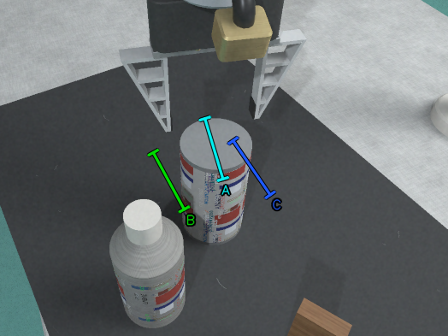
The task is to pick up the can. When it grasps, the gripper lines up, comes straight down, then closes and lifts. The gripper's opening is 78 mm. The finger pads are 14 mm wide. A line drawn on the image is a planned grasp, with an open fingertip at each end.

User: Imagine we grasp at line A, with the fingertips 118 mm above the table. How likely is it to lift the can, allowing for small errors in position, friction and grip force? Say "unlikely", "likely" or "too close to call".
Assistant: likely
